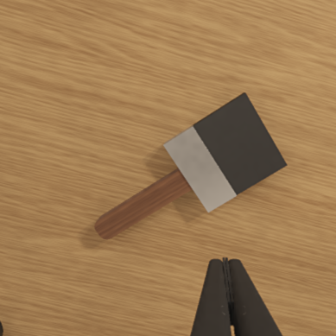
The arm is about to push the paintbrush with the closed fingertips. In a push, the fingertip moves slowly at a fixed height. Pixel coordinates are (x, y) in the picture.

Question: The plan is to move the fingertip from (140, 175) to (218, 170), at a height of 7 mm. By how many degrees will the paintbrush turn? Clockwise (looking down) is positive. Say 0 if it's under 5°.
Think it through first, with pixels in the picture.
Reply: In the picture, it goes mostly right.
The center of mass is at (198, 170).
The push's line passes through the center of mass.
Pushing right, through the center of mass, slides it with almost no turn.
Answer: 0
